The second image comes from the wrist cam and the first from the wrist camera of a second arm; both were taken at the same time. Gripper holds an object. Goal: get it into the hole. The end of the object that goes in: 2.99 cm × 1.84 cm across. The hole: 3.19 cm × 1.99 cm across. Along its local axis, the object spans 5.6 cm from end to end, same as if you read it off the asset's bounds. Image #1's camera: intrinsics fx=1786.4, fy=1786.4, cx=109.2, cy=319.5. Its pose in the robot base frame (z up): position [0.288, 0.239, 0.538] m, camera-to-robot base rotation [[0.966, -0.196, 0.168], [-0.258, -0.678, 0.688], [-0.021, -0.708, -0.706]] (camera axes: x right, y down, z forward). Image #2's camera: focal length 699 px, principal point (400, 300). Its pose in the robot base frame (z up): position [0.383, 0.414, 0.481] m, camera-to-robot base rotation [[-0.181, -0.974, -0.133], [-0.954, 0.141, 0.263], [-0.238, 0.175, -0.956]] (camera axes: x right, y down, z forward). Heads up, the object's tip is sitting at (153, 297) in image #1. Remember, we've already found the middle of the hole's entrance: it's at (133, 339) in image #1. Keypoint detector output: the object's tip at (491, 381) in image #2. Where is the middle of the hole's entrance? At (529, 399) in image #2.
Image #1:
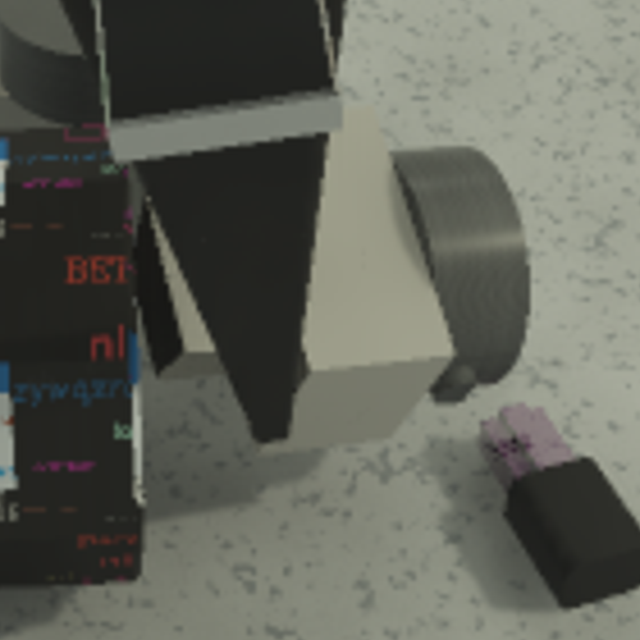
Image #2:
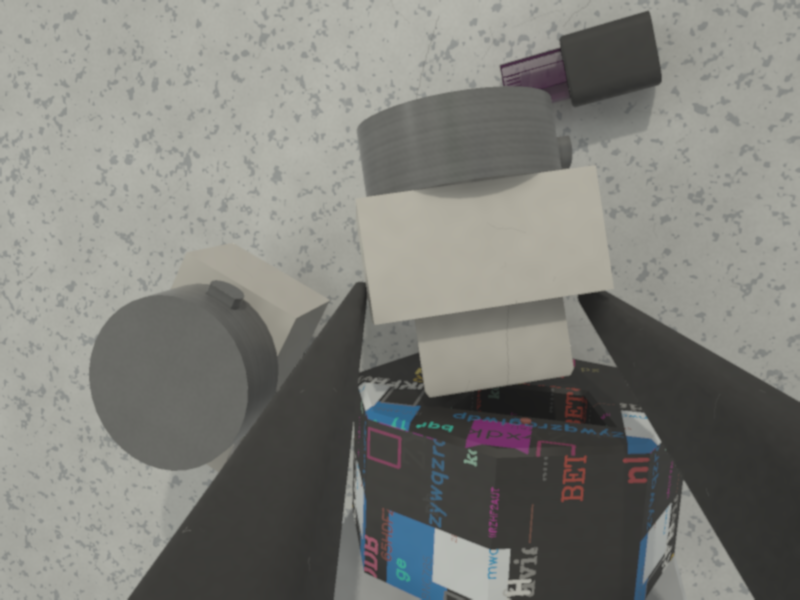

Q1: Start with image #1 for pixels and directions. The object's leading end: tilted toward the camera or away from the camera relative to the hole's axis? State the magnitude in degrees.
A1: Toward, 15°

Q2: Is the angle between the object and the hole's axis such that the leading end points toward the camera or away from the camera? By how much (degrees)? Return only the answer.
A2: Toward, 15°

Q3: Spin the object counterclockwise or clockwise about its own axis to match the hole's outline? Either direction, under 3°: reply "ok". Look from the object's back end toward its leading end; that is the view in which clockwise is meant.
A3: Clockwise

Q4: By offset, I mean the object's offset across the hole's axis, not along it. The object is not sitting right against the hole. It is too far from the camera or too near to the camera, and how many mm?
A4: Too far from the camera, by 4.9 mm.

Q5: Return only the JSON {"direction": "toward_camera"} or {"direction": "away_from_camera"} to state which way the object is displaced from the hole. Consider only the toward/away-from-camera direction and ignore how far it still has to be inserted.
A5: {"direction": "away_from_camera"}
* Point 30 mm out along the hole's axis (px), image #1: (323, 331)
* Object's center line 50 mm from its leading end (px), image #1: (438, 268)
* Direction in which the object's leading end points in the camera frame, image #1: [-0.96, 0.10, -0.26]
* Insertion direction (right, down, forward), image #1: [-1.00, 0.04, -0.01]
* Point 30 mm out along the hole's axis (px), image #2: (540, 258)
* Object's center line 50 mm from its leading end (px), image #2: (457, 146)
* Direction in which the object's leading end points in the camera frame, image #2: [0.15, 0.99, 0.00]
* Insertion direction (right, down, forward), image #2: [-0.03, 0.98, 0.19]
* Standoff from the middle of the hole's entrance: 3.6 mm
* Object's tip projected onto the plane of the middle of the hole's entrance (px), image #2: (490, 397)
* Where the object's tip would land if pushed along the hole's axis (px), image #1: (130, 298)

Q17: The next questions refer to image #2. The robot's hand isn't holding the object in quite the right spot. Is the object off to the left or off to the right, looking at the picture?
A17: It's off to the left.

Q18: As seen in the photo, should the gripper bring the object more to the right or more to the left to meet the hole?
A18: It should bring it more to the right.
